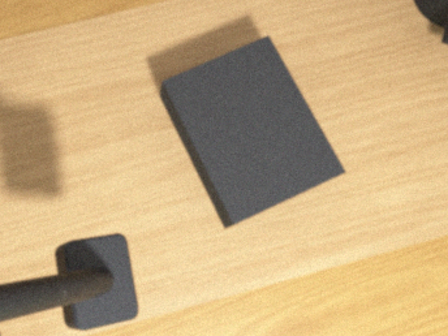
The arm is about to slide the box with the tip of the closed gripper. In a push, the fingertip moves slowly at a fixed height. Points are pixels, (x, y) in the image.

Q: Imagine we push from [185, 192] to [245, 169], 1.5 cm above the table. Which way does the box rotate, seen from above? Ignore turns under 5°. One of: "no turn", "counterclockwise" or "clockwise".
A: counterclockwise

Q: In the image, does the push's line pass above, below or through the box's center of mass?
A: Below it

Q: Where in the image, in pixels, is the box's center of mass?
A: [246, 131]
